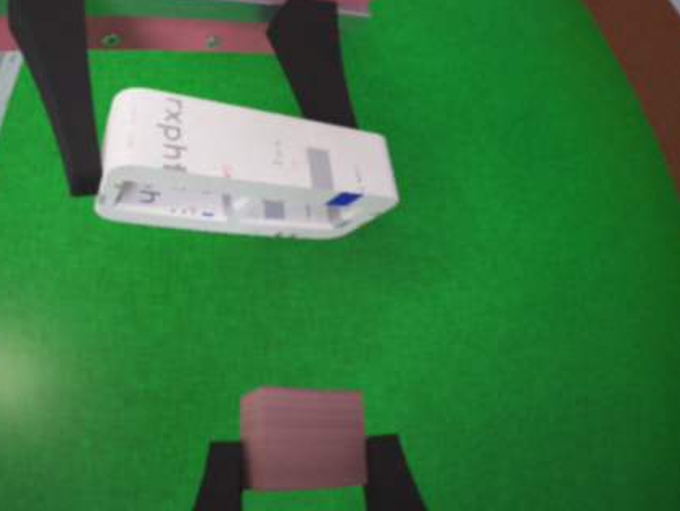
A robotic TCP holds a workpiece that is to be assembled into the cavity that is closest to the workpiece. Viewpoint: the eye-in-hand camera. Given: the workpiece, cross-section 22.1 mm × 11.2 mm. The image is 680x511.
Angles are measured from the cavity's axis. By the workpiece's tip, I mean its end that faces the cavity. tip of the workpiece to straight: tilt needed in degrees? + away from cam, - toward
-15°
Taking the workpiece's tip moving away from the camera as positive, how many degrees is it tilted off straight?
15°
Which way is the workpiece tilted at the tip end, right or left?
Right
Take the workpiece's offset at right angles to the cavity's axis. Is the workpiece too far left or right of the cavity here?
left
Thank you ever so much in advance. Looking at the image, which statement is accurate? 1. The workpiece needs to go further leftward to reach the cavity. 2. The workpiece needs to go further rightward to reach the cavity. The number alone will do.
2
